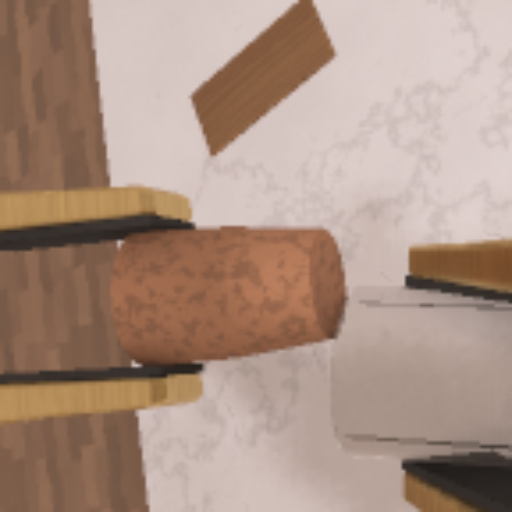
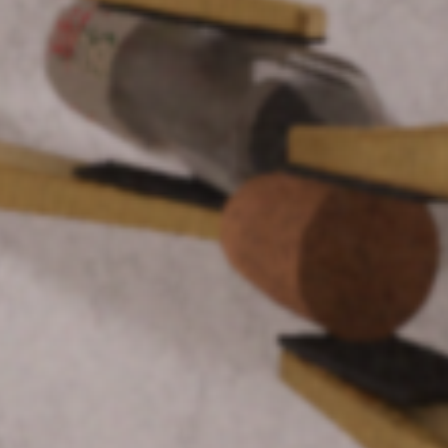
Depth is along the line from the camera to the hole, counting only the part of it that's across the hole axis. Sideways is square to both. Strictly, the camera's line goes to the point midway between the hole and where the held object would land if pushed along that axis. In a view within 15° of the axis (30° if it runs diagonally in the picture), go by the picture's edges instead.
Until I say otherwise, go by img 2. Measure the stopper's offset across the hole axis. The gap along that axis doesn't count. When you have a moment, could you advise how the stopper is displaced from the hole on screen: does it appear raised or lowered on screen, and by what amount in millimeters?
Lowered, 15 mm
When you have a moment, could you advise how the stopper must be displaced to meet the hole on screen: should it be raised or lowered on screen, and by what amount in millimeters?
Raised, 15 mm
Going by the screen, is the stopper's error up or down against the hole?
The error is down on the screen.
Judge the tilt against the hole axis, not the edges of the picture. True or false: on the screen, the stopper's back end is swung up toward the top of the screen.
True
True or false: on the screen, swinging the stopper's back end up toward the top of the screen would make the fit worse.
True
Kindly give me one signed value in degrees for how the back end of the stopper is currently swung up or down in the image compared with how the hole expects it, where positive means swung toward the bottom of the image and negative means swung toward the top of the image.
-6°
